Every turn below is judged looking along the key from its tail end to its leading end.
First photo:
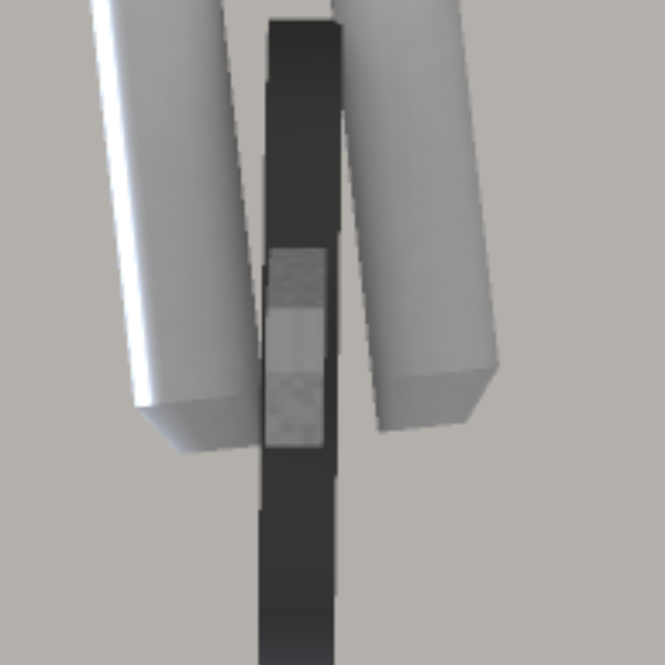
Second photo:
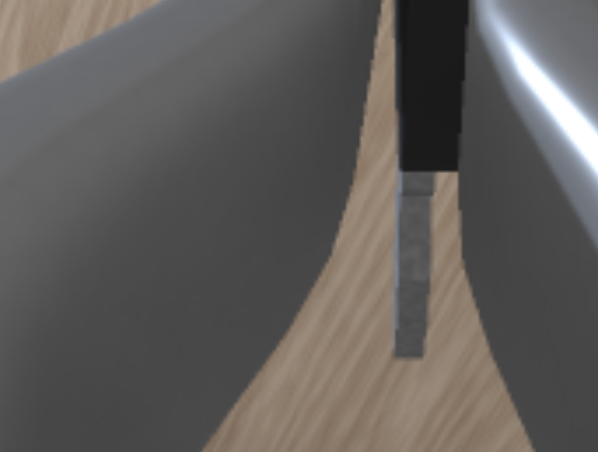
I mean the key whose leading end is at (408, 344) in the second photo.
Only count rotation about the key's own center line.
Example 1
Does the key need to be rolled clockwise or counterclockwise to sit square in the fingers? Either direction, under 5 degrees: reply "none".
clockwise

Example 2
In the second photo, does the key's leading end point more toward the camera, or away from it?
away

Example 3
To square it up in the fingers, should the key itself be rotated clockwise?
yes
